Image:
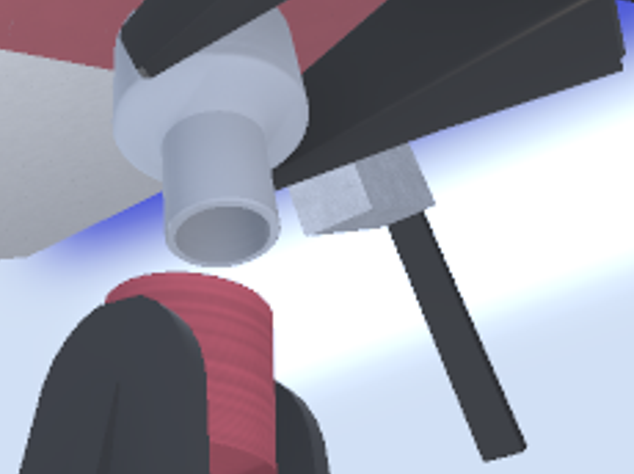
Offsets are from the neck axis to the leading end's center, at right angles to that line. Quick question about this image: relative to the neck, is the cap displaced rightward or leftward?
It's displaced leftward.
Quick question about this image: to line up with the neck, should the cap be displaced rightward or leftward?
It should be displaced rightward.
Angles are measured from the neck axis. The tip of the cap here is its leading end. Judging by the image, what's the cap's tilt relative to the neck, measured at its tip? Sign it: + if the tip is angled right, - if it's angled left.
7.6°
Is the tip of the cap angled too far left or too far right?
Too far right
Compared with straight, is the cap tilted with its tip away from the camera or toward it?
It's tilted with its tip toward the camera.
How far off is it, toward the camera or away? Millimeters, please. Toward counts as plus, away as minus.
+3.4 mm
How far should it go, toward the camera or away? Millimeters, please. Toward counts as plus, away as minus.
-3.4 mm
